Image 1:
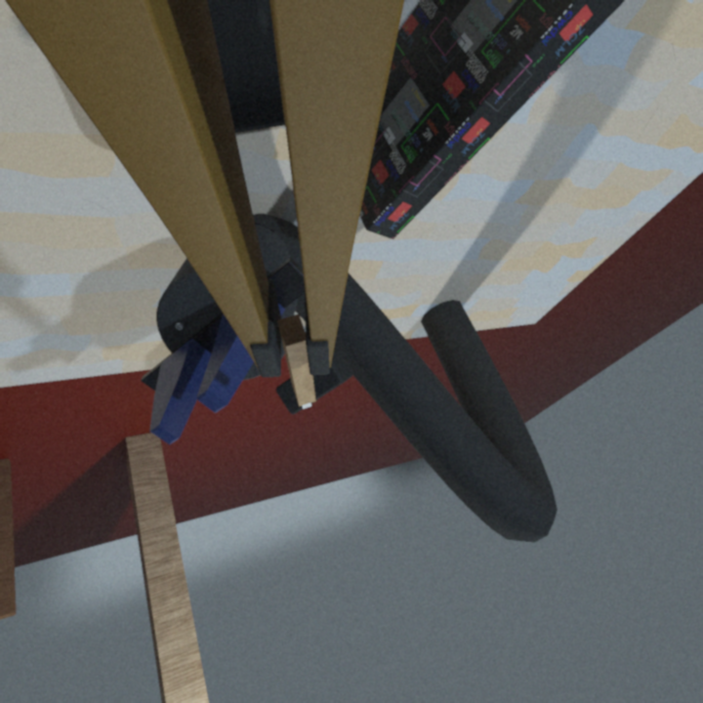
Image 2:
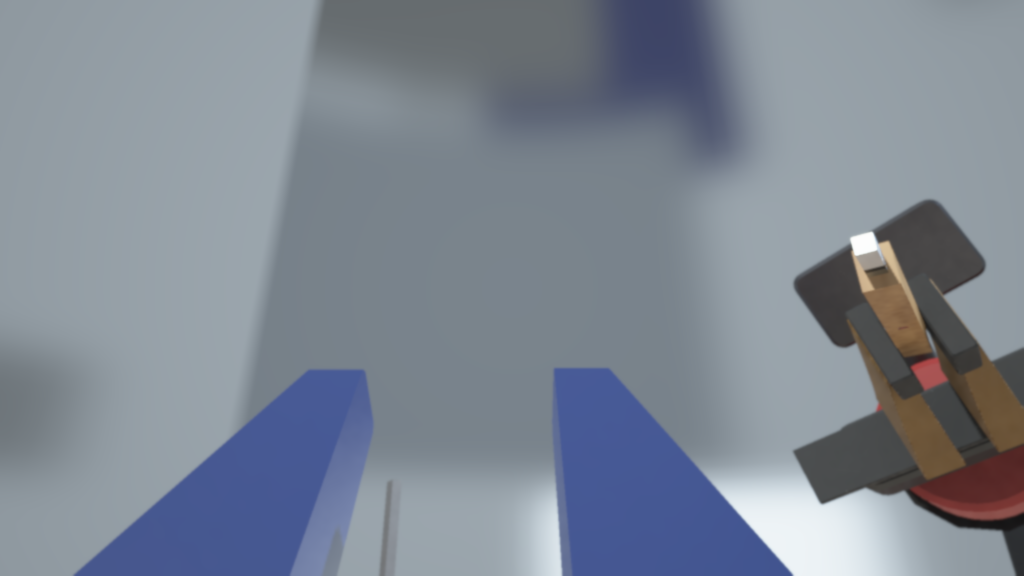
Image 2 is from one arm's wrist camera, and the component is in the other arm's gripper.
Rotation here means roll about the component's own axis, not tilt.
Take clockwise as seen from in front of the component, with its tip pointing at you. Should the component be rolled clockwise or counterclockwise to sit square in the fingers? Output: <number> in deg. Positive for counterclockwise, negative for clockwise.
16
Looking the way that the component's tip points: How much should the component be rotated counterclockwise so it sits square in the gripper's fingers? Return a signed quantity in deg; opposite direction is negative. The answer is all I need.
-16
